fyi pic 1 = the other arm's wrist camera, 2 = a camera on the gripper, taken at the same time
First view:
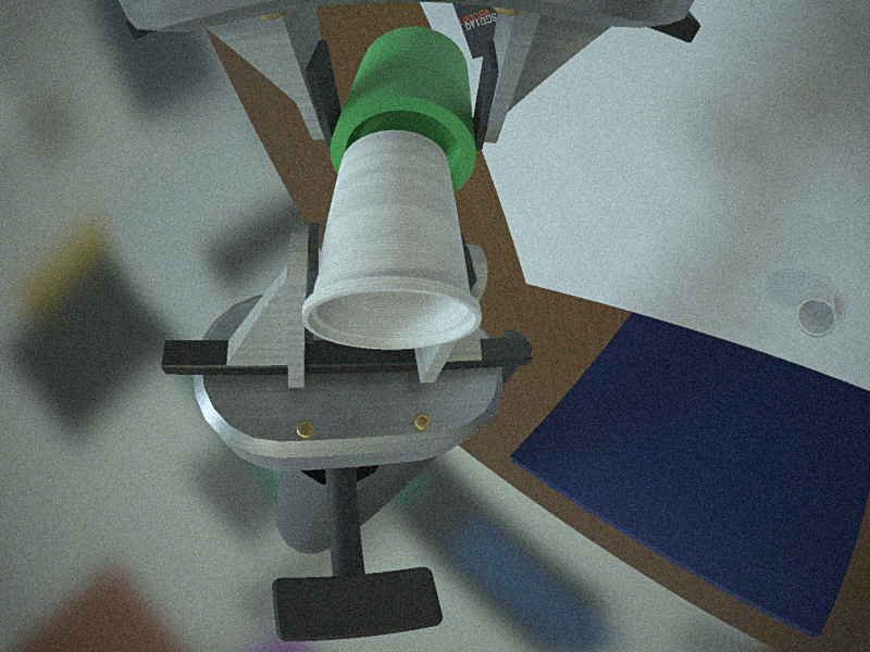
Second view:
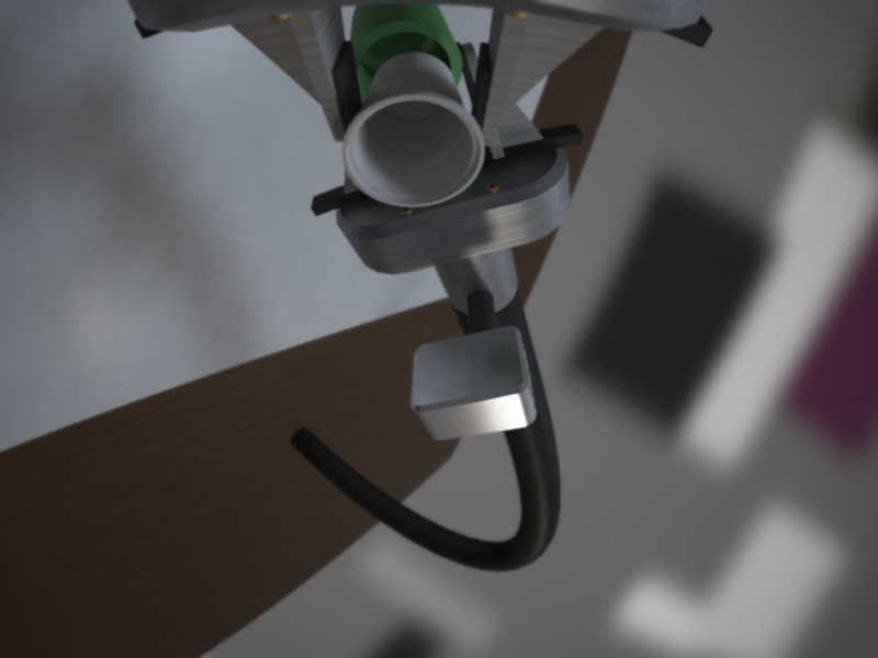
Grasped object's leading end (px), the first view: [394, 169]
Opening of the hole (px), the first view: [402, 158]
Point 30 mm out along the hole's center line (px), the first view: [391, 250]
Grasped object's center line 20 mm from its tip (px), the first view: [392, 239]
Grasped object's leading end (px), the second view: [413, 87]
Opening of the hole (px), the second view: [405, 71]
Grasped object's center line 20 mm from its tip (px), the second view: [413, 118]
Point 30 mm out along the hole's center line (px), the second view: [413, 121]
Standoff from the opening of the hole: 7.7 mm
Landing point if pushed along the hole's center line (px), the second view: [411, 76]
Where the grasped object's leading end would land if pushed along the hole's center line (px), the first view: [397, 149]
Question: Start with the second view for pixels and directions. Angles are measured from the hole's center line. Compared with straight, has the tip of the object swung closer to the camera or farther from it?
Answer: farther
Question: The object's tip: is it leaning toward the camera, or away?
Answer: away
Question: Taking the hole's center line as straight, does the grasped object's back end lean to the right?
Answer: No
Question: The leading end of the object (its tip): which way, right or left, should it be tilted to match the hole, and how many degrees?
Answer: Left, 4°
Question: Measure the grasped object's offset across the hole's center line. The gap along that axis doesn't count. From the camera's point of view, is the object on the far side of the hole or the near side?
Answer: The far side
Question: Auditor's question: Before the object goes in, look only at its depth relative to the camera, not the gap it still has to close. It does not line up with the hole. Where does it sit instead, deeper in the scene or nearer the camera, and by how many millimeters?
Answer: Deeper in the scene, 2.5 mm
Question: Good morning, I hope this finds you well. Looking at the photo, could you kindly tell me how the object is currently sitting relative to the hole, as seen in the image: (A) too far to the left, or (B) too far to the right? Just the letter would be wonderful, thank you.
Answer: B
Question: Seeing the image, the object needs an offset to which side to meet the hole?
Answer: The left
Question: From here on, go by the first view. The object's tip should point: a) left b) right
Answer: b
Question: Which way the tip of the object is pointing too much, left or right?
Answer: It points too much to the left.
